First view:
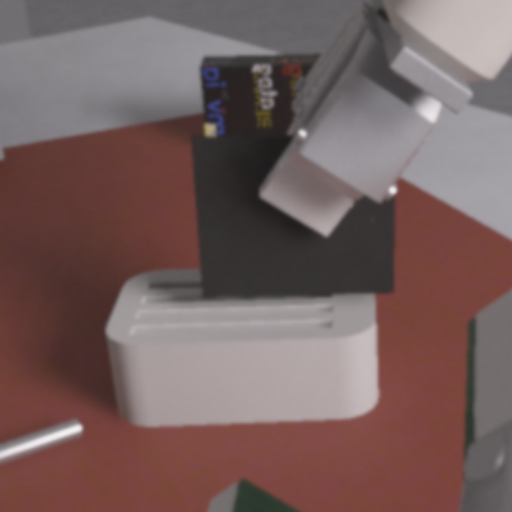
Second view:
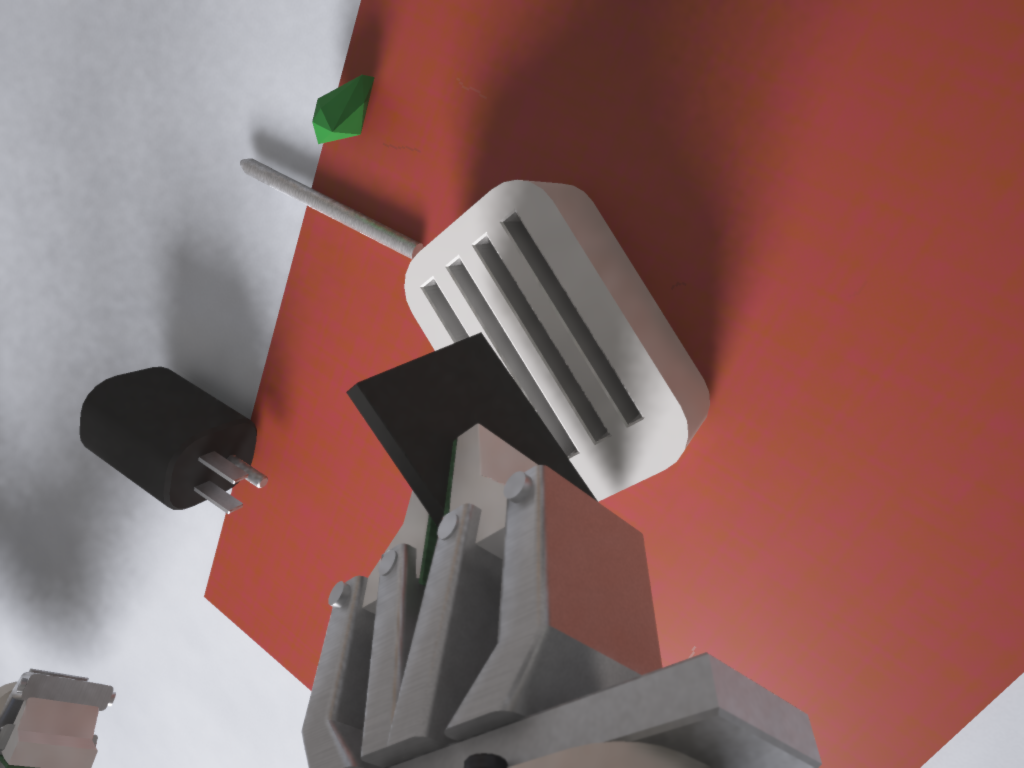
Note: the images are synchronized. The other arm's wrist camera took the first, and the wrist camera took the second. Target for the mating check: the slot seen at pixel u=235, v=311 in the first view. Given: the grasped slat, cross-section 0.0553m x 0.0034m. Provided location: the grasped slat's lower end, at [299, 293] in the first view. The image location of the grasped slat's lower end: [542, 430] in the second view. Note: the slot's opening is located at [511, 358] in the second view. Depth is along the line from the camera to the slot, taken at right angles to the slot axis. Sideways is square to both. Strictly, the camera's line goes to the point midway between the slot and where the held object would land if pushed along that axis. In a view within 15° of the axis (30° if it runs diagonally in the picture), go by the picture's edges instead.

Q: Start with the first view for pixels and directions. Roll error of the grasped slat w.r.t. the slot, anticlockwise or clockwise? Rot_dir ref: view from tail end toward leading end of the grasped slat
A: Anticlockwise
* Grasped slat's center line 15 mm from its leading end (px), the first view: [297, 246]
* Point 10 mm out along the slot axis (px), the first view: [232, 280]
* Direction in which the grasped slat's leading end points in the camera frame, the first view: [-0.04, 0.89, 0.45]
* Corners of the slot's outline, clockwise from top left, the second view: [447, 266], [458, 257], [577, 452], [564, 458]
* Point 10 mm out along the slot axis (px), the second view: [492, 366]
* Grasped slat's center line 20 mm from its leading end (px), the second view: [506, 461]
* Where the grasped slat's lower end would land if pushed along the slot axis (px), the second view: [551, 424]
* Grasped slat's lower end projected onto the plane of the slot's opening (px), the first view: [300, 309]
